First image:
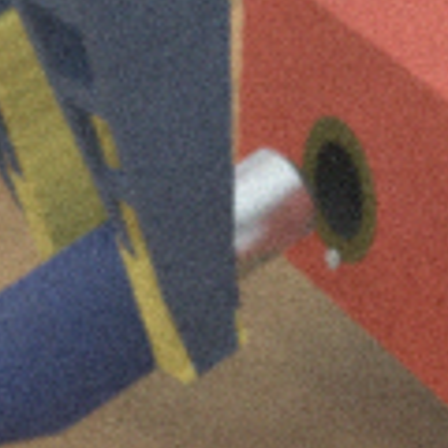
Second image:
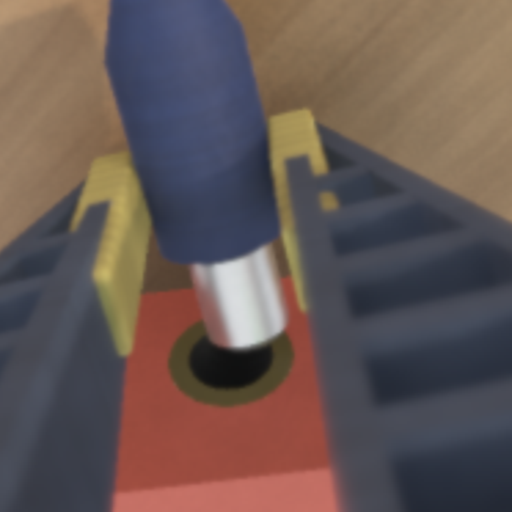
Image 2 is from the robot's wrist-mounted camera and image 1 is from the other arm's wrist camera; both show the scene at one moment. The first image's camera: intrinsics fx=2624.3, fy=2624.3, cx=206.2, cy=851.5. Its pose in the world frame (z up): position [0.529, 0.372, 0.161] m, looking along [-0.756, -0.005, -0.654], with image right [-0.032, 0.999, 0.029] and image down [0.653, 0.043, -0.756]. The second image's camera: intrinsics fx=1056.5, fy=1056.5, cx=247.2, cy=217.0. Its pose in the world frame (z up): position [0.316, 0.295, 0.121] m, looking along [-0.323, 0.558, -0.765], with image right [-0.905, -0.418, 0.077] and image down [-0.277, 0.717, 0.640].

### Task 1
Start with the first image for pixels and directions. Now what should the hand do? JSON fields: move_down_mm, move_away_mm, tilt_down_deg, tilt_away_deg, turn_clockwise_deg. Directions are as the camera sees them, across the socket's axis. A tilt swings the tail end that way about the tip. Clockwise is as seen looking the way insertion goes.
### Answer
{"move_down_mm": 1.5, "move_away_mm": -2.5, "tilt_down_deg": -19, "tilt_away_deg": -3, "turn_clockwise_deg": 0}
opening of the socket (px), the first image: (339, 190)
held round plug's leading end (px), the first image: (296, 184)
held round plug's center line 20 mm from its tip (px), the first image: (149, 283)
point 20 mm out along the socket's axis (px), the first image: (173, 227)
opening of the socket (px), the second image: (230, 357)
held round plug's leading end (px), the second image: (251, 335)
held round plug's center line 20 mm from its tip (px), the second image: (211, 186)
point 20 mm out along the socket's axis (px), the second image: (213, 237)
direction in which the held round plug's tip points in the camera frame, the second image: [0.23, 0.90, 0.37]
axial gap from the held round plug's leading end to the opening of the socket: 3.6 mm
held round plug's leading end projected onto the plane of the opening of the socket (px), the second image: (254, 355)
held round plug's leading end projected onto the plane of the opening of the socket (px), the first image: (325, 178)

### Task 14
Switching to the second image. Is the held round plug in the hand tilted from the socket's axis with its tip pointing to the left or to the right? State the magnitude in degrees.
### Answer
6.8 degrees right
